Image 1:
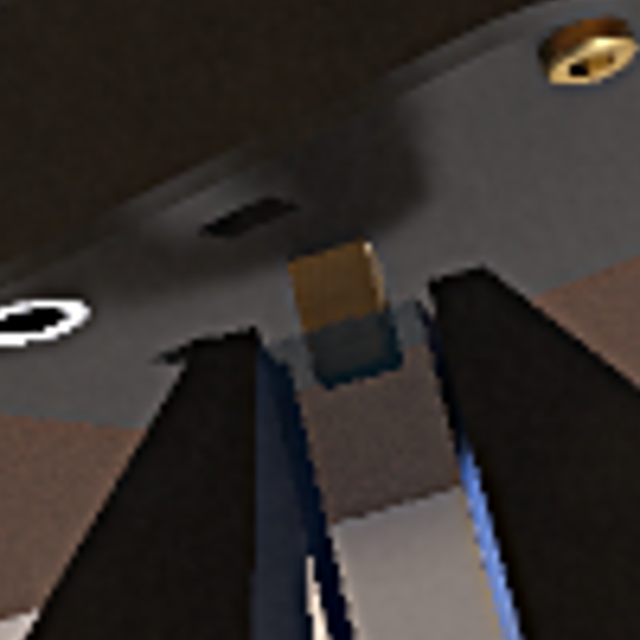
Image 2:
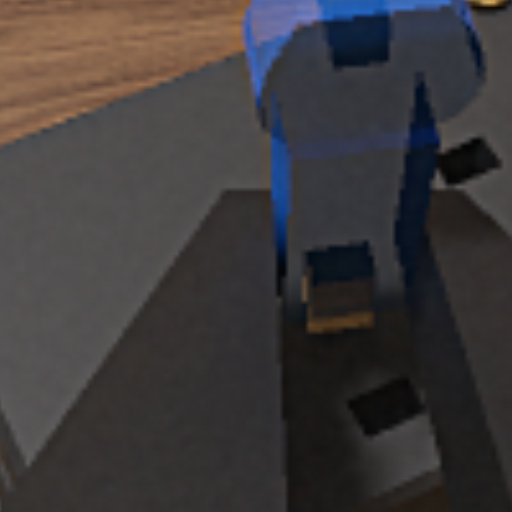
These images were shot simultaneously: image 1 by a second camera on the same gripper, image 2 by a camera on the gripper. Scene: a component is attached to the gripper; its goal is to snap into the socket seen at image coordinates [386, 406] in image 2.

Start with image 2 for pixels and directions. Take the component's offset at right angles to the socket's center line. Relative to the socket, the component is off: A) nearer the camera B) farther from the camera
B

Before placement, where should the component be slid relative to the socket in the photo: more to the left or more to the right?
It should be slid more to the right.

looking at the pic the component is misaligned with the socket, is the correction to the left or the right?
to the right

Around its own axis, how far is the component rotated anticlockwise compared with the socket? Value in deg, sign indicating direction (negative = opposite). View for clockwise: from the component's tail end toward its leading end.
-18

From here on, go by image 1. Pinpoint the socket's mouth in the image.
(248, 218)

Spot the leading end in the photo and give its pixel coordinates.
(331, 257)

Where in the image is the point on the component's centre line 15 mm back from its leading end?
(381, 455)

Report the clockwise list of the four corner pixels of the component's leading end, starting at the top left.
(286, 263), (363, 238), (376, 251), (301, 275)

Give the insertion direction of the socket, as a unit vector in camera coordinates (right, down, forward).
[-0.22, -0.94, 0.26]

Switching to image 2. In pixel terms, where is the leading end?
(335, 312)

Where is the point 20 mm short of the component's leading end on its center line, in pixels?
(348, 193)

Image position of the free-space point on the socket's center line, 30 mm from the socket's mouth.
(418, 230)

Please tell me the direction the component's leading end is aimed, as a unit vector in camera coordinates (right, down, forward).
[0.00, 0.53, 0.85]

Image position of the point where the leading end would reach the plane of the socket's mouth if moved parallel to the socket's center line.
(335, 319)

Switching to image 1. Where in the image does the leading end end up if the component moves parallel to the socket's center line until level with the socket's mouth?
(327, 241)

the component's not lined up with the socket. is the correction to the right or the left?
to the left

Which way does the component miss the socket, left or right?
right
